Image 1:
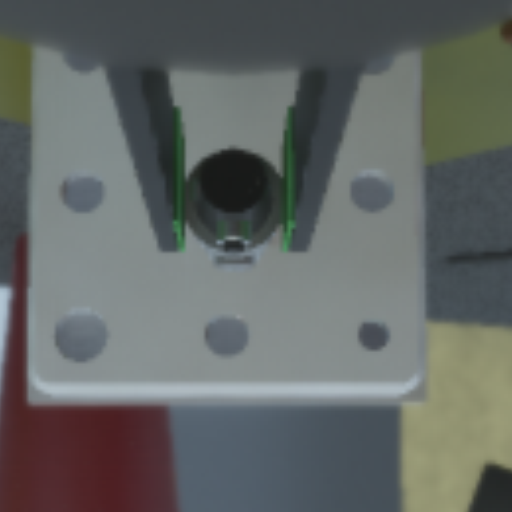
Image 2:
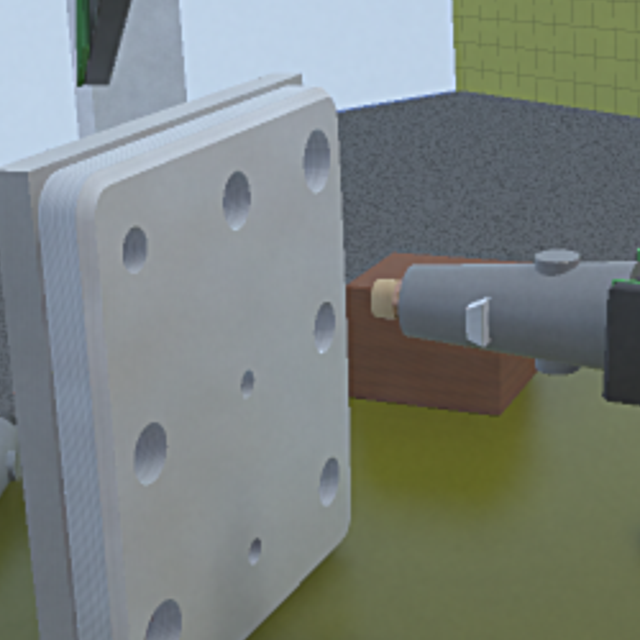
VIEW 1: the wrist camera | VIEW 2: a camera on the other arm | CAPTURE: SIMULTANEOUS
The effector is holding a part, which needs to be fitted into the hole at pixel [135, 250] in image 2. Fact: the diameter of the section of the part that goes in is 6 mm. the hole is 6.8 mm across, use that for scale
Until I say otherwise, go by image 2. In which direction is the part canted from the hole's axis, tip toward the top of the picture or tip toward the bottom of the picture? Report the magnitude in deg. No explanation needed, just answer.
0°
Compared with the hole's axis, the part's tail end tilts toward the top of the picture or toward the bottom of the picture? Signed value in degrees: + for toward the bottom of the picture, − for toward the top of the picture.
0
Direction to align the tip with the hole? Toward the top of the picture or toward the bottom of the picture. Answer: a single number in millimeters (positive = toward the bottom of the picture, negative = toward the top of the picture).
-4
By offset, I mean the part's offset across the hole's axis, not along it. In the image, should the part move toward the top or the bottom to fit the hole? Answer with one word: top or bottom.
top
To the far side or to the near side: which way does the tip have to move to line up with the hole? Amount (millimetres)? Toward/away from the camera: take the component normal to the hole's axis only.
Near side, 32 mm
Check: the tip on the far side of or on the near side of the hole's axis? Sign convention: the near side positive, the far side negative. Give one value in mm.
-32
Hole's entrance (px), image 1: (373,334)
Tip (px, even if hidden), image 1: (235,249)
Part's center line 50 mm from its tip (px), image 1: (233,186)
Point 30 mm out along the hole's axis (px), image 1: (392,315)
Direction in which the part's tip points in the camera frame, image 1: [0.01, 0.08, 1.00]
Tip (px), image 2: (377,297)
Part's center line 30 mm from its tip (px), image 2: (563,312)
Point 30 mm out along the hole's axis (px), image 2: (326,265)
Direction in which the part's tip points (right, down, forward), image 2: [-0.80, -0.05, 0.60]
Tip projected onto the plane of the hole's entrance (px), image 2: (236,285)
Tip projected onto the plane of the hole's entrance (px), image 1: (236,271)
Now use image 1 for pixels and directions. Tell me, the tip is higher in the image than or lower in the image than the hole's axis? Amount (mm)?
Higher, 14 mm
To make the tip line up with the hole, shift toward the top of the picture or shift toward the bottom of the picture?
Down
